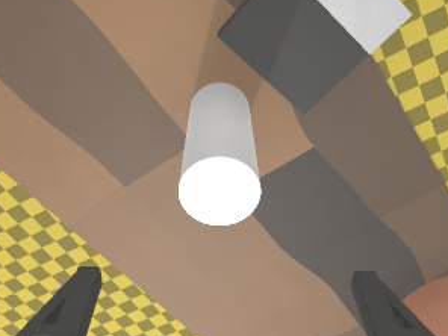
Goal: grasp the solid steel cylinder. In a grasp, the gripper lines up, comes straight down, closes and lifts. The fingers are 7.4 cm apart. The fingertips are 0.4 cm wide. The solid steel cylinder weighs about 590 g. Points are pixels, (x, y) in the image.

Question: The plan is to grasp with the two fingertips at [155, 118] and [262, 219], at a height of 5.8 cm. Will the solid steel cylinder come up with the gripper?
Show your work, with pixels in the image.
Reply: Way in: clear.
The fingers overlap it by 2.7 cm from their tips.
Width at the pads: 3.2 cm
Once gripped, the pads press on it about 20° from head-on.
Weight: about 590 g
Center of mass: [219, 145], 0.7 cm horizontally from the middle of where it's gripped
The pads can hold that.
Answer: Yes.
